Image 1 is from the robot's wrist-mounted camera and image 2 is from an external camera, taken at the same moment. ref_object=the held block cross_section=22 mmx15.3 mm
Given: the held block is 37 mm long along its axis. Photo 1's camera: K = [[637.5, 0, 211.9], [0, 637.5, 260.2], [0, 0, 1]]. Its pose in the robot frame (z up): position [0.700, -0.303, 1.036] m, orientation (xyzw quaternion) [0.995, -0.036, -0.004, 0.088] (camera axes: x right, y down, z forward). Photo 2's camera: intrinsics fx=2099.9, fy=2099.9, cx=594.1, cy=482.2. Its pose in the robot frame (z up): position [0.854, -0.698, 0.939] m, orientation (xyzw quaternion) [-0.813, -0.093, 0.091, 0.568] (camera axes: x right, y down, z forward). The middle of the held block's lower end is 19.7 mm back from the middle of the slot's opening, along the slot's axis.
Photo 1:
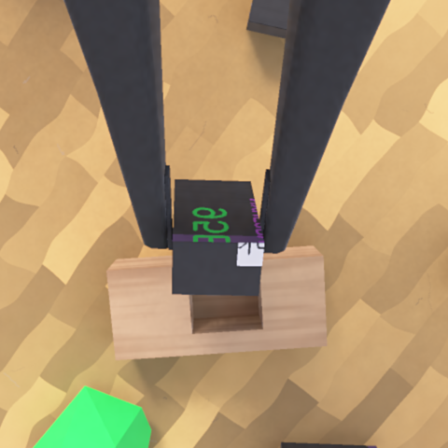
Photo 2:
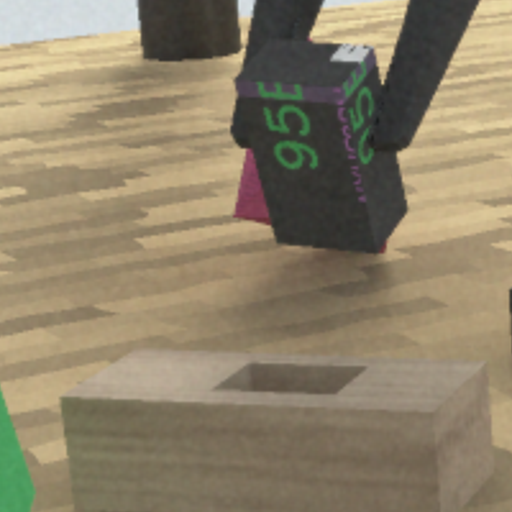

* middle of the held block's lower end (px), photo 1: (211, 203)
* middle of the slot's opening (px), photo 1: (225, 306)
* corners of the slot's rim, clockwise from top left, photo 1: (188, 283), (260, 278), (263, 329), (191, 334)
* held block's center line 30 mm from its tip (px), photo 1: (215, 255)
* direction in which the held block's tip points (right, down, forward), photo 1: [-0.04, -0.51, 0.86]
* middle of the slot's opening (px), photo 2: (290, 378)
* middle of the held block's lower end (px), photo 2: (342, 227)
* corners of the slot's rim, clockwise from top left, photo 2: (210, 389), (249, 362), (369, 366), (334, 394)
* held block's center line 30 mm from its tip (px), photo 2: (311, 94)
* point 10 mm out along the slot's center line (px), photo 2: (285, 325)
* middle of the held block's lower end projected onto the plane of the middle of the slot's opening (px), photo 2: (351, 324)
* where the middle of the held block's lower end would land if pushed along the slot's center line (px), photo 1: (211, 198)
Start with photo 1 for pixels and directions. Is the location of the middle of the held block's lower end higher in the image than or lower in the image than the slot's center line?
higher
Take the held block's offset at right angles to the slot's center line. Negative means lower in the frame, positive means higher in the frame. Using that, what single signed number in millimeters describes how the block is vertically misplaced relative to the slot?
+36.1 mm
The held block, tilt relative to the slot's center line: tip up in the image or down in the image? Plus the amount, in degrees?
up, 21 degrees
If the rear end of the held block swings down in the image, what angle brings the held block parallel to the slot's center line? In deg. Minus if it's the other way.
-21
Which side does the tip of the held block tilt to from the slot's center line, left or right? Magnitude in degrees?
left, 2 degrees
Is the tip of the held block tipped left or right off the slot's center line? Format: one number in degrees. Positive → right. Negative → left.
-2
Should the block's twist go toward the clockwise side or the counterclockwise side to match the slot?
counterclockwise
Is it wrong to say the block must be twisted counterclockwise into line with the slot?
No
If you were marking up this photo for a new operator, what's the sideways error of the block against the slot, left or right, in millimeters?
Left, 4.7 mm
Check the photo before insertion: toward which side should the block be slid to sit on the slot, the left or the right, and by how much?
The right, 4.7 mm
